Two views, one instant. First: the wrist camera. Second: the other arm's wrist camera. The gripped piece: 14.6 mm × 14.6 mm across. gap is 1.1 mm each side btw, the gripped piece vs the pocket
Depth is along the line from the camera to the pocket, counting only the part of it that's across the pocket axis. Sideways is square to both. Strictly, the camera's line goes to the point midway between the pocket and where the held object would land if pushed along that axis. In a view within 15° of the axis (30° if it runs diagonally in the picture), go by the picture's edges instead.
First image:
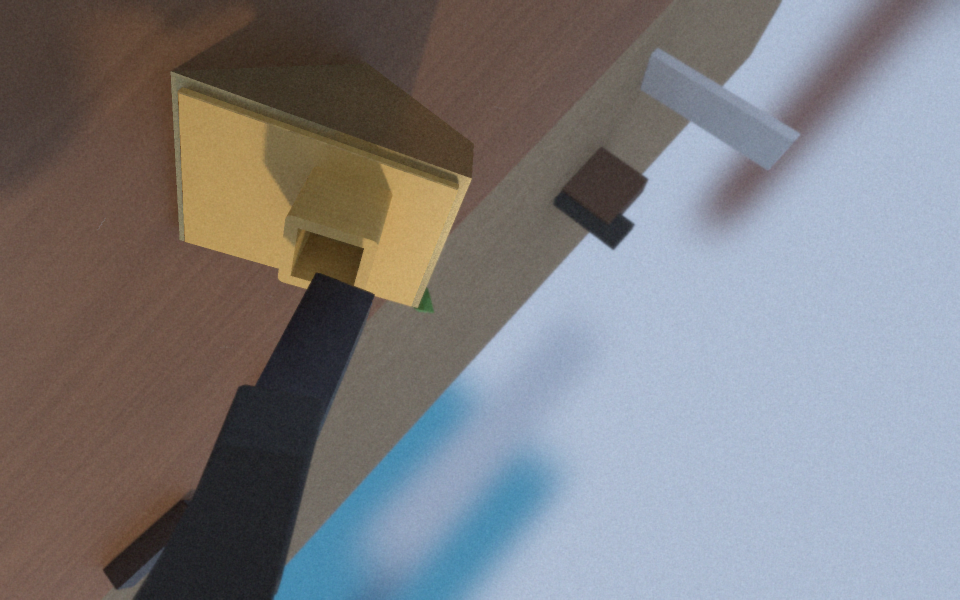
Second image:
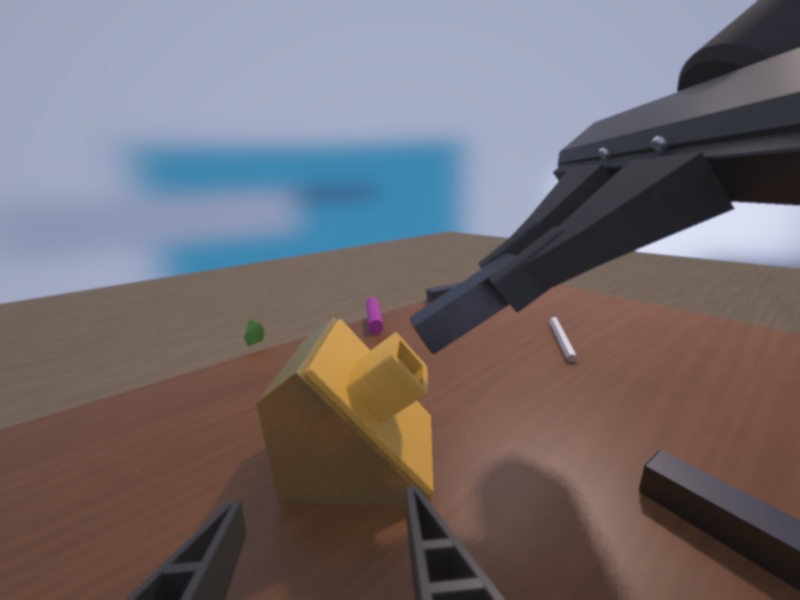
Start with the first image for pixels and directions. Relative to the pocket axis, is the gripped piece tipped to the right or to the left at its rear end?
Left
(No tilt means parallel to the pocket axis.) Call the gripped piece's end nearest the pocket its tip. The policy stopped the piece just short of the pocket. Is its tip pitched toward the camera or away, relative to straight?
Its tip is pitched toward the camera.
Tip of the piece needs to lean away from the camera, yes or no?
Yes
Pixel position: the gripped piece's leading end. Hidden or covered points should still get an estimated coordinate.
(343, 297)
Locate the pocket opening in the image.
(326, 262)
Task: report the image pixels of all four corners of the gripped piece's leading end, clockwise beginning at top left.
(320, 273), (372, 292), (363, 319), (316, 301)
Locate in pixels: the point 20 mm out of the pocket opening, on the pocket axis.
(304, 316)
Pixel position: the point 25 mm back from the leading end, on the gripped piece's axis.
(302, 384)
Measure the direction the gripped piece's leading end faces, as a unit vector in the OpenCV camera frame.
[0.20, -0.77, 0.61]
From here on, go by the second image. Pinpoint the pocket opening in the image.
(410, 361)
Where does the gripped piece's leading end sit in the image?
(420, 335)
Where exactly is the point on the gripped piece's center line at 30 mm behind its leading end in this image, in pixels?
(480, 296)
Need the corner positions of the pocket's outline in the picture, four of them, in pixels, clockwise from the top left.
(399, 339), (422, 365), (422, 385), (396, 357)
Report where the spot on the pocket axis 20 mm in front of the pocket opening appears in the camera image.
(448, 335)
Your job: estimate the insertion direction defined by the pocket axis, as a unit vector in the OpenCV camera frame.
[-0.77, 0.59, 0.25]
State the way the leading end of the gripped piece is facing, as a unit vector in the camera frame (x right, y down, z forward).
[-0.83, 0.56, 0.04]
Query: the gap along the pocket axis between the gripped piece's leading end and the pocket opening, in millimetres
10.6 mm
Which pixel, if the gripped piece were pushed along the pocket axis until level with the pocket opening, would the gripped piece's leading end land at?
(400, 350)
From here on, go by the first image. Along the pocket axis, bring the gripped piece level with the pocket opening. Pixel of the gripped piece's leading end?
(352, 270)
